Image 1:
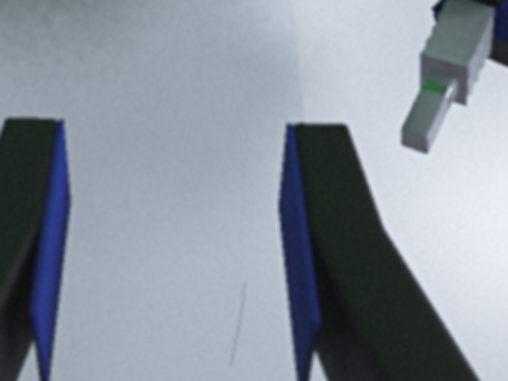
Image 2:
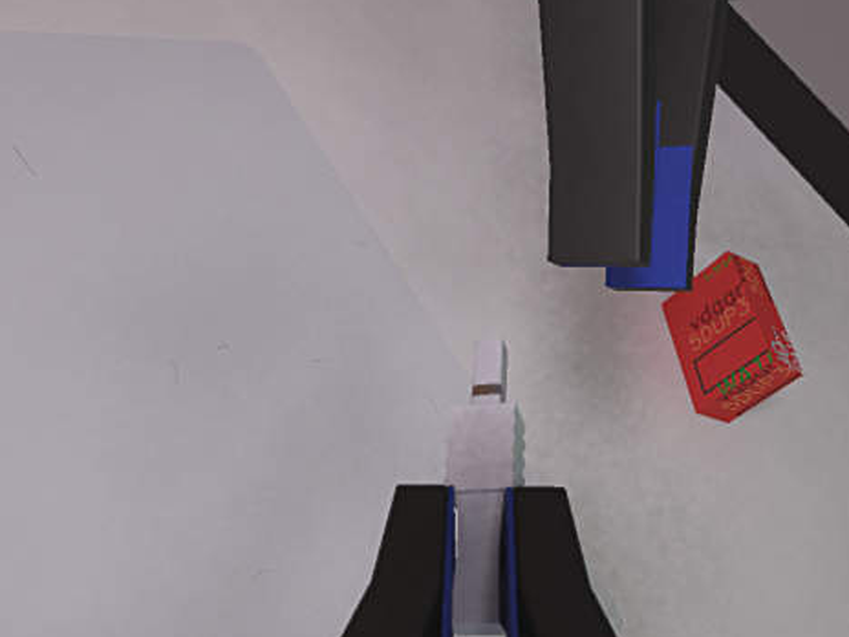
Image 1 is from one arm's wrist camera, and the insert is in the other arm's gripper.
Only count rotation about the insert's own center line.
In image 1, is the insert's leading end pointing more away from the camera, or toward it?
Toward
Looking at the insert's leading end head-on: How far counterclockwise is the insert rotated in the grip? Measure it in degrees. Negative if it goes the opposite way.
-14
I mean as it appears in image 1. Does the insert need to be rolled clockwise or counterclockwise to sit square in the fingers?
Counterclockwise
